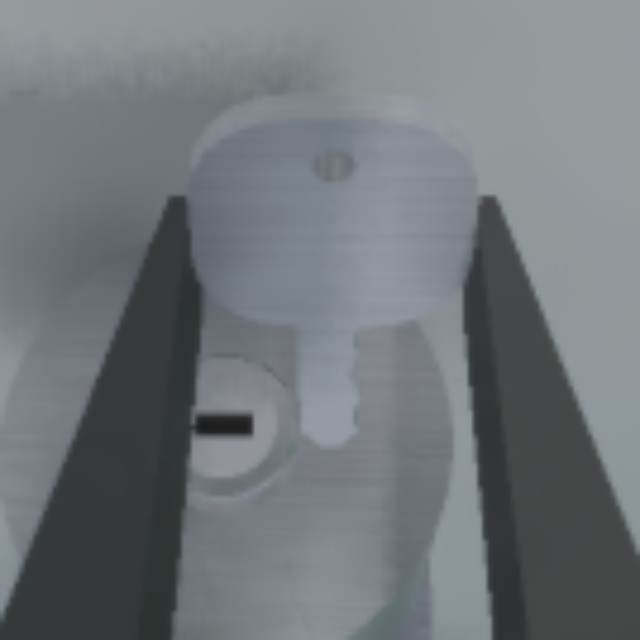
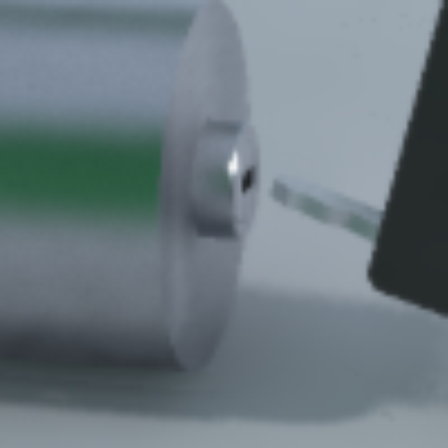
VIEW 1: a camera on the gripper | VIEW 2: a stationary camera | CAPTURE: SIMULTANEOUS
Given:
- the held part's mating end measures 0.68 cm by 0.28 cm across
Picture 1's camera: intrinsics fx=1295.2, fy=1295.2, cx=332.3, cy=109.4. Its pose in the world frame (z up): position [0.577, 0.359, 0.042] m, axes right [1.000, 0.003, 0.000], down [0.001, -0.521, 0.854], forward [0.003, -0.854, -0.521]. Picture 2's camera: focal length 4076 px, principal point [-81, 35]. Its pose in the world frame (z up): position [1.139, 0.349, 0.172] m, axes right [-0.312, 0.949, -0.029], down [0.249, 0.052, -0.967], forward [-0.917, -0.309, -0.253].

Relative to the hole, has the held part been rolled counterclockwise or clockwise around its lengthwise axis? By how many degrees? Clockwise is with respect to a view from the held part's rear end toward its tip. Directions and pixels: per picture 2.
0°
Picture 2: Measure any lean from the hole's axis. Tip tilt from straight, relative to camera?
6° toward the camera.
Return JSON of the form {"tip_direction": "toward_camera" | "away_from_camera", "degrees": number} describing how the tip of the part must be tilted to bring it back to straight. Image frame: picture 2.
{"tip_direction": "away_from_camera", "degrees": 6}
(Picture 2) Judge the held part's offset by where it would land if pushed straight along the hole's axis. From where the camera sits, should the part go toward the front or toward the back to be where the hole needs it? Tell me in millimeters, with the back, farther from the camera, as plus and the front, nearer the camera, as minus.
+13.3 mm
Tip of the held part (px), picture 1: [330, 436]
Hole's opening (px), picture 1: [223, 425]
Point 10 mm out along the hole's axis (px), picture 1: [217, 397]
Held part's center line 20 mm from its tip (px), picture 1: [331, 318]
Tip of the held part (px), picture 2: [274, 184]
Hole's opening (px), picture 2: [246, 181]
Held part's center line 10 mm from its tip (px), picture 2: [336, 210]
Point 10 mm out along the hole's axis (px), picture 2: [311, 185]
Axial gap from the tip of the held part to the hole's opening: 7.3 mm
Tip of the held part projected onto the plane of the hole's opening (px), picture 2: [225, 181]
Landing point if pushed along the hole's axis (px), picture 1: [330, 455]
